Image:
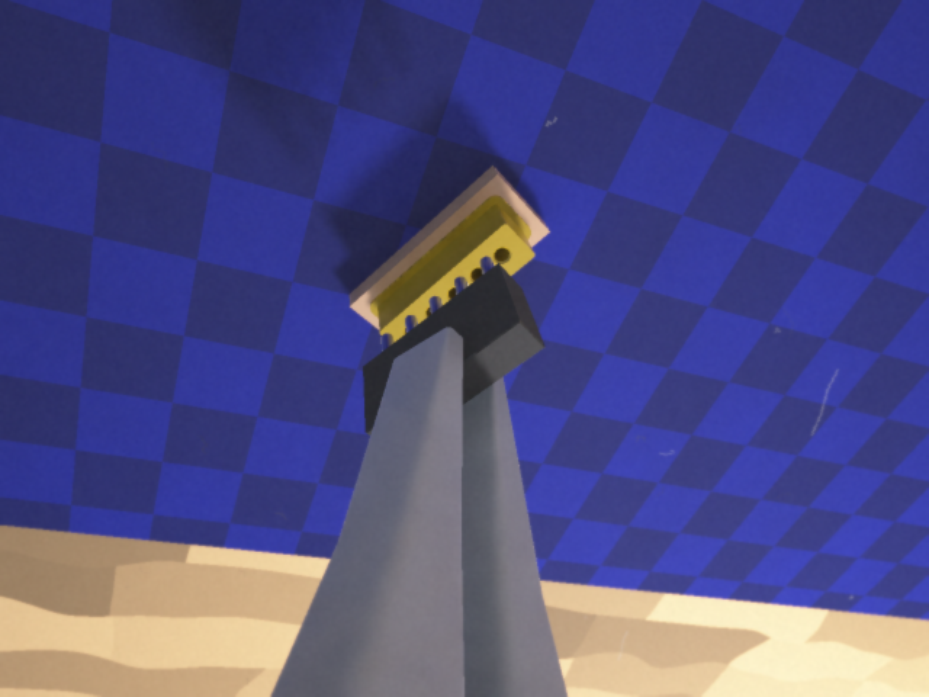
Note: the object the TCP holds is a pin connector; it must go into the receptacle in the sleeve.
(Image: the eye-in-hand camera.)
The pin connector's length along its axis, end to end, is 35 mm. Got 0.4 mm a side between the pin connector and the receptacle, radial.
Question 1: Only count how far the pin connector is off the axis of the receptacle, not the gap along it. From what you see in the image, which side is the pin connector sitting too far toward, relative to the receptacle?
The left

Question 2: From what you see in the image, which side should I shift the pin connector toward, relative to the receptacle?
The right

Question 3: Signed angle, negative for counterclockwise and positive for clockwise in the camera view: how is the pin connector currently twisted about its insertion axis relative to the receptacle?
3°

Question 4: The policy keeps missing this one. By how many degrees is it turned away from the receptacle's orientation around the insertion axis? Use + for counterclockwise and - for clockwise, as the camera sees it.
-3°

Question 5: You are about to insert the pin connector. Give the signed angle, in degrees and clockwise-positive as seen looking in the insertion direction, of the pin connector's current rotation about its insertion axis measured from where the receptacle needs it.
+3°

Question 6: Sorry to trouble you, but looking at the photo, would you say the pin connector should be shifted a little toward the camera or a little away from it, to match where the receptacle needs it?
away

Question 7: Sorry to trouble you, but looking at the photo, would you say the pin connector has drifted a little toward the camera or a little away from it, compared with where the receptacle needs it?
toward
